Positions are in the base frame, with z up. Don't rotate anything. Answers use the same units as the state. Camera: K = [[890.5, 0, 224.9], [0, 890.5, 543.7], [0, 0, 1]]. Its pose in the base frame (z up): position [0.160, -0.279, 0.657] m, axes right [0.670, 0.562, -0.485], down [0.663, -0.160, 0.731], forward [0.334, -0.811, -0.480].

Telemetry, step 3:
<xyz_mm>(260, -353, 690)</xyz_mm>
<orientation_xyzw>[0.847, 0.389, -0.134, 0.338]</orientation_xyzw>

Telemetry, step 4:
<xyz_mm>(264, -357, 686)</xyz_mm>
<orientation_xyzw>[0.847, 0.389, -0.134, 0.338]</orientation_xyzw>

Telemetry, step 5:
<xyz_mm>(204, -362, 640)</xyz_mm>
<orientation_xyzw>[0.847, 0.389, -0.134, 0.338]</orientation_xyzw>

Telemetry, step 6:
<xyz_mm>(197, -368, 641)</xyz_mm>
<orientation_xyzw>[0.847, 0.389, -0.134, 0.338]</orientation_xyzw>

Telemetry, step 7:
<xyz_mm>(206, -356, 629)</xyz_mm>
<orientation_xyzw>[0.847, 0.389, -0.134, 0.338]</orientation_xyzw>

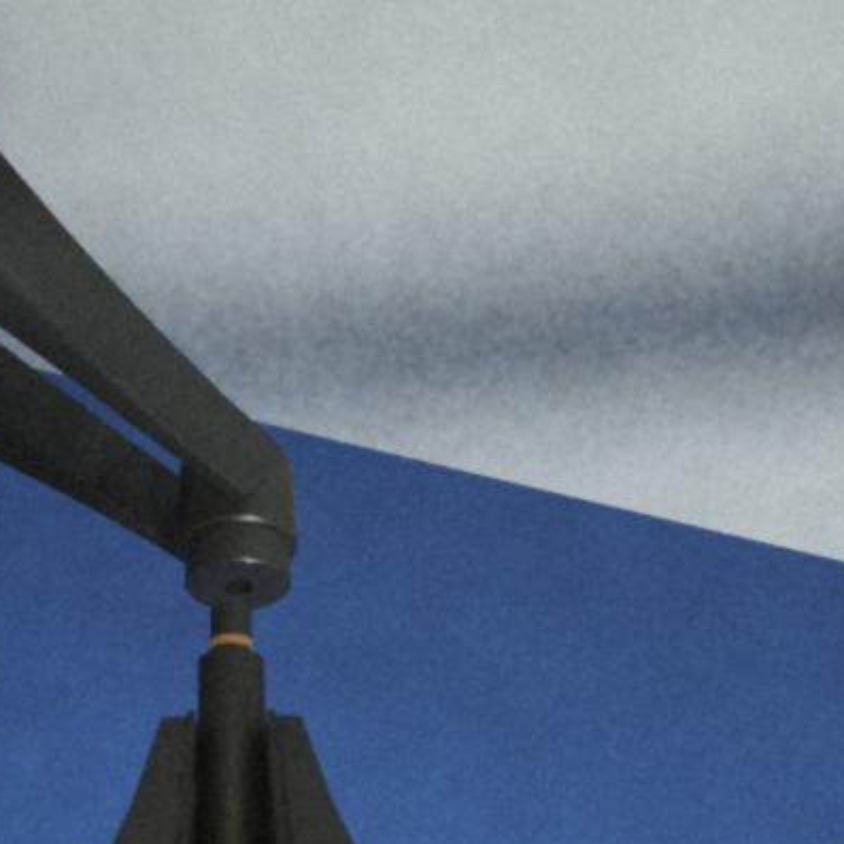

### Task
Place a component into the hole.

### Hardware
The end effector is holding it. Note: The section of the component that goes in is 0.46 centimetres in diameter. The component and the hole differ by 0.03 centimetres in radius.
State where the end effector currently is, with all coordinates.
(206, -356, 629)
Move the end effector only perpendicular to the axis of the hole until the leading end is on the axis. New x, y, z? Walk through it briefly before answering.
Now at (206, -356, 629)
Move by (30, -34, -2)
x: 206 + 30 = 236
y: -356 - 34 = -390
z: 629 - 2 = 627
Answer: (236, -390, 627)
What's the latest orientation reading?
[0.847, 0.389, -0.134, 0.338]
